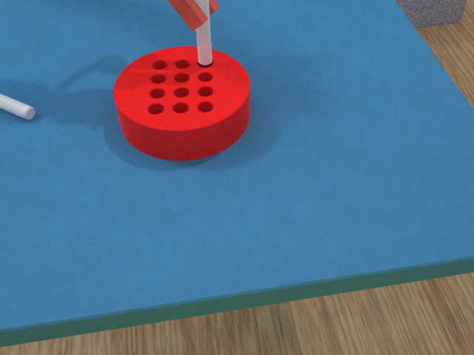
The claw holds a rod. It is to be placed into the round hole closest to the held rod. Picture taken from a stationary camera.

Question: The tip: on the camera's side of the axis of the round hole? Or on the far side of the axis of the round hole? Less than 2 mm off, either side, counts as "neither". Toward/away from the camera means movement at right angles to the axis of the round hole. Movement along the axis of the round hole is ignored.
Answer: neither
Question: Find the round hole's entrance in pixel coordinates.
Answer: x=205, y=62
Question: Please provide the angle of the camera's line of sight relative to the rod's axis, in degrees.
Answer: 55
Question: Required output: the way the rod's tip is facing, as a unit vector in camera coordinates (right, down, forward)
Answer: [0.02, 0.68, 0.73]
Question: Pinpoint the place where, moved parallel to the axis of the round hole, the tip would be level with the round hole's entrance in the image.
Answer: x=205, y=62
